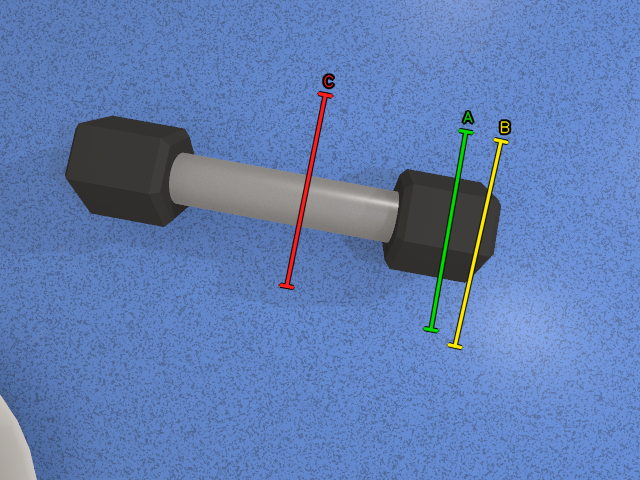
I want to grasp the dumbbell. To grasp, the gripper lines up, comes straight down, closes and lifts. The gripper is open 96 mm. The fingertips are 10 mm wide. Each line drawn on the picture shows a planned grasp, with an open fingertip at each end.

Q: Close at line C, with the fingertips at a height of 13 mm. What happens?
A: It's held firmly, and lifts cleanly.

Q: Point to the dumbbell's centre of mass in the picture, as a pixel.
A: (286, 197)
